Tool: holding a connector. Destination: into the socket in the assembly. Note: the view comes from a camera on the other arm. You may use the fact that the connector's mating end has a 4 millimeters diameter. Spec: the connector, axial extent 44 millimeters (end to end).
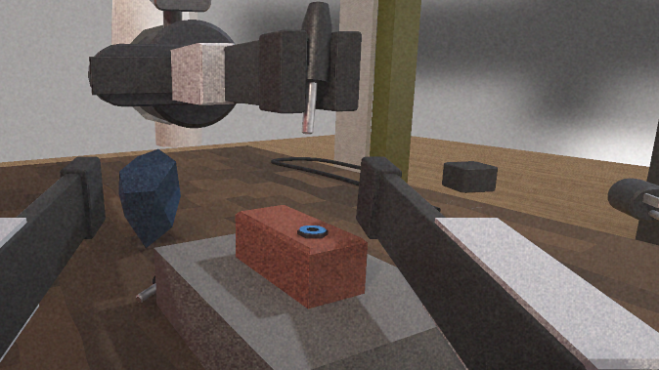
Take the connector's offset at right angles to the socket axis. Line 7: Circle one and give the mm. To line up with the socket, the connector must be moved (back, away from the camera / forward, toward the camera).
Forward, toward the camera, 4.7 mm
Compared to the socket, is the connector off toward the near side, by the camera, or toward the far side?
Toward the far side, 4.7 mm.
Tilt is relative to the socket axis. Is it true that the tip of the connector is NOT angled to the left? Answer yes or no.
no
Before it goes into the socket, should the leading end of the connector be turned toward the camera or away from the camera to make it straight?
away
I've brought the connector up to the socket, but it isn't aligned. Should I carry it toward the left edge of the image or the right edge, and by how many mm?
The right edge, 2.9 mm
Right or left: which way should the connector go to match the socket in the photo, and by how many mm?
Right, 2.9 mm
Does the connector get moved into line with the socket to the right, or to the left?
right
